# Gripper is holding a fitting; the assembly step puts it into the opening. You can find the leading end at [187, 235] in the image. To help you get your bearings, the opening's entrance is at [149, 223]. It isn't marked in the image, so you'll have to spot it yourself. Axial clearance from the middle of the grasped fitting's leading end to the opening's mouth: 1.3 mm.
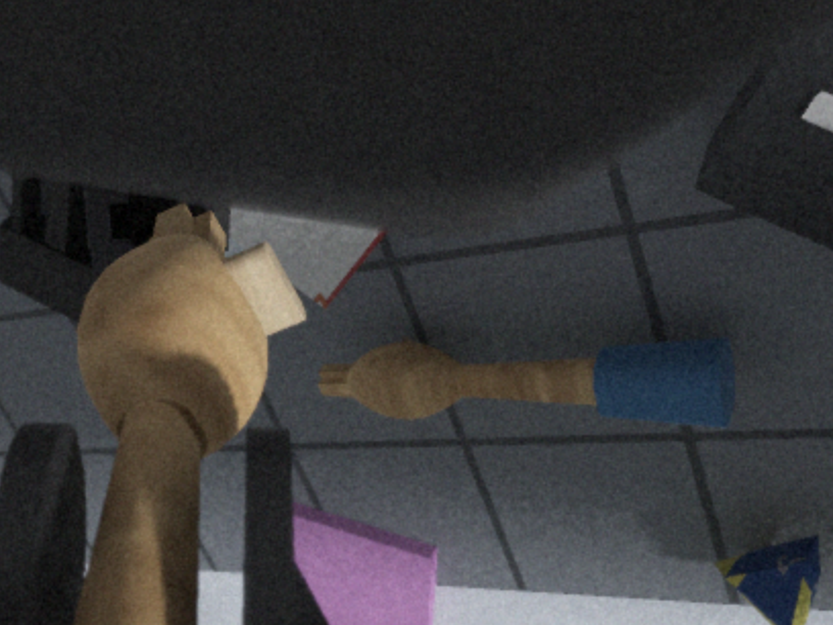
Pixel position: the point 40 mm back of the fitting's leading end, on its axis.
[144, 581]

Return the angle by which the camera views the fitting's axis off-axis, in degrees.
28°

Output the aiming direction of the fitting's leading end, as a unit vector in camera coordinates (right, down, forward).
[0.02, -0.56, 0.83]

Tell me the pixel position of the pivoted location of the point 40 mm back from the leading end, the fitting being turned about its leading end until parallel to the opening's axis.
[149, 586]

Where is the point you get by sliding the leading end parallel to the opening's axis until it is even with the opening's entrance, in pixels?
[188, 228]

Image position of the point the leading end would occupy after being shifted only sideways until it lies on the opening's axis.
[148, 230]

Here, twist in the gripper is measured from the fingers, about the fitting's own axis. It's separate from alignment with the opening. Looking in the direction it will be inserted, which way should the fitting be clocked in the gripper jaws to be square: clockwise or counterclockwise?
Clockwise

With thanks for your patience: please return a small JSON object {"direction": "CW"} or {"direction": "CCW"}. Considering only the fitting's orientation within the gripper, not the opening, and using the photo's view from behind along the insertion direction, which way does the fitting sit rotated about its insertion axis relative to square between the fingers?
{"direction": "CCW"}

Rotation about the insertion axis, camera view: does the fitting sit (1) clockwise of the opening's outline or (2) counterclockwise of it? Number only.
2

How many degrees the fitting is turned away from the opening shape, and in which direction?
28° counterclockwise

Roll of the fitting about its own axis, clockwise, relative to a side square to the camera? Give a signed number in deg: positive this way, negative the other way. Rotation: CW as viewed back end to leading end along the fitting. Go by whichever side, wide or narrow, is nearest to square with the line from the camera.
-35

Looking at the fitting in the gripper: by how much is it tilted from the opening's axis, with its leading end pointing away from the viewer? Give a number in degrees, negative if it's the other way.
1
